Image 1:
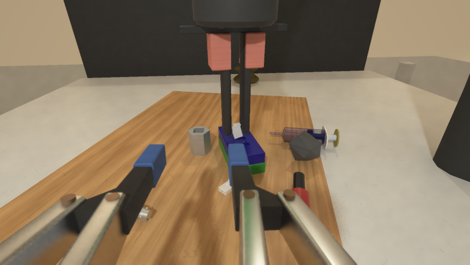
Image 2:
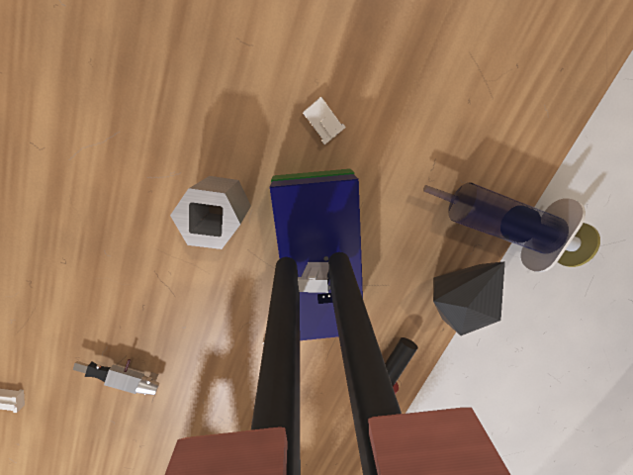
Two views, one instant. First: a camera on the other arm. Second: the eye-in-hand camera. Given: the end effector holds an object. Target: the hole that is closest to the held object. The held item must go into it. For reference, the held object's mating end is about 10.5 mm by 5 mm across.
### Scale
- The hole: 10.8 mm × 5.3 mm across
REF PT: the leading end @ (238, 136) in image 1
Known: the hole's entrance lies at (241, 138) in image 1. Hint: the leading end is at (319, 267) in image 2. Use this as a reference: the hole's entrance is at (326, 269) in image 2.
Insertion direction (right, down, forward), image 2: [-0.06, -0.34, 0.94]
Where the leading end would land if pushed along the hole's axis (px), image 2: (319, 265)
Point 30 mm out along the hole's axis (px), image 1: (241, 114)
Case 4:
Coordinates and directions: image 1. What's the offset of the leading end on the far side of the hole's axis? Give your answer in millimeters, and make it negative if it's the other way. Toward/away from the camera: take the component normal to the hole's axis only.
1.2
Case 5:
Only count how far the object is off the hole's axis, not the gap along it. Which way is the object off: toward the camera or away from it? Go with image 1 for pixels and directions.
Away from the camera, 1.2 mm.
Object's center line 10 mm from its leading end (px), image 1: (236, 129)
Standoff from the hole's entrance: 1.3 mm
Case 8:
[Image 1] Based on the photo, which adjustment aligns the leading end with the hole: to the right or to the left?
Right
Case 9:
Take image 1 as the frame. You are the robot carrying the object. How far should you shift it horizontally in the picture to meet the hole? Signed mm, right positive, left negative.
+3.5 mm
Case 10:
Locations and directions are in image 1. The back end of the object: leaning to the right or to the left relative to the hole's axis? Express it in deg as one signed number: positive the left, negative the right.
13
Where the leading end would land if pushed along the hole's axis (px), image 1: (238, 137)
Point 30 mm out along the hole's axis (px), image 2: (333, 307)
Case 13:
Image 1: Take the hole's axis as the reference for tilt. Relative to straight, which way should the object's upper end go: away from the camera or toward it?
Its upper end should go away from the camera.
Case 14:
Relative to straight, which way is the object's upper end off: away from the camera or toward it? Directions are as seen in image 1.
Its upper end is off toward the camera.
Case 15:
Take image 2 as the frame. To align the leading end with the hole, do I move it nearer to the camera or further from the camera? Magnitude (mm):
2.3 mm further
